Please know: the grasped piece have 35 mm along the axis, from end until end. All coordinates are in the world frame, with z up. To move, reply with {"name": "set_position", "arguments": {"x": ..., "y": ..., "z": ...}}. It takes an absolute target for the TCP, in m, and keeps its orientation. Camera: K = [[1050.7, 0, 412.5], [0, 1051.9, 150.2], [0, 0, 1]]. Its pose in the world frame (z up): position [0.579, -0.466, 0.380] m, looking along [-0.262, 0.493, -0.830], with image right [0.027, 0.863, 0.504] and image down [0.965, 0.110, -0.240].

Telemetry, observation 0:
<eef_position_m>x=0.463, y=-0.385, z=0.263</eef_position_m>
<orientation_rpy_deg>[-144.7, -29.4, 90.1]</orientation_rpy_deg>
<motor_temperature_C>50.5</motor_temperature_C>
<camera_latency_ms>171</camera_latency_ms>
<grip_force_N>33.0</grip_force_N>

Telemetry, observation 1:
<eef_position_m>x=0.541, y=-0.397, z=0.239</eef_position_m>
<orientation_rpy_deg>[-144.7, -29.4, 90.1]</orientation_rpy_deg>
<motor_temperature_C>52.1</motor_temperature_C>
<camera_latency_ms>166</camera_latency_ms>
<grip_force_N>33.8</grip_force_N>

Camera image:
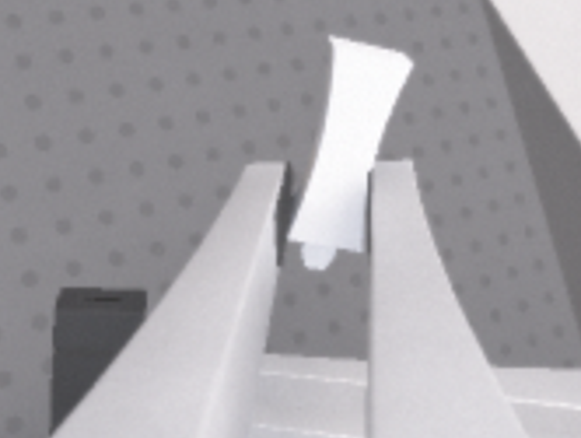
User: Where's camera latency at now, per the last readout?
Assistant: 166 ms

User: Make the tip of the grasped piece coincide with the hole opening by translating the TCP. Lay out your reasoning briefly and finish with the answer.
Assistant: Now at x=0.541, y=-0.397, z=0.239
Move by x=0.004, y=-0.027, z=-0.019
x: 0.541 + 0.004 = 0.545
y: -0.397 - 0.027 = -0.424
z: 0.239 - 0.019 = 0.220
So: {"name": "set_position", "arguments": {"x": 0.545, "y": -0.424, "z": 0.220}}
